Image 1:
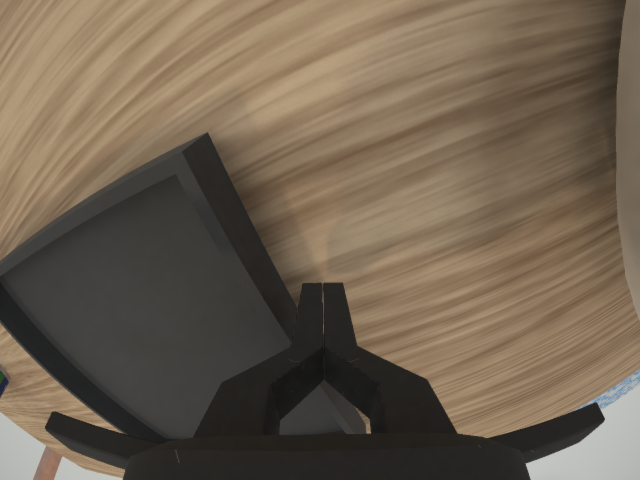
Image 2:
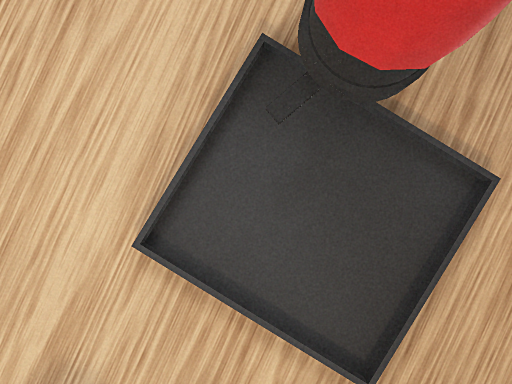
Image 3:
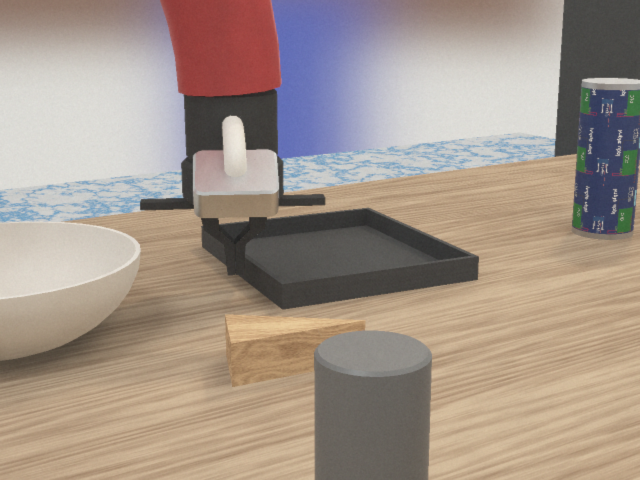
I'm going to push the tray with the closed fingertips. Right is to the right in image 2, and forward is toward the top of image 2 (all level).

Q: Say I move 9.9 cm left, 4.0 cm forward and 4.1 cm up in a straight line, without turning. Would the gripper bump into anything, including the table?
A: No
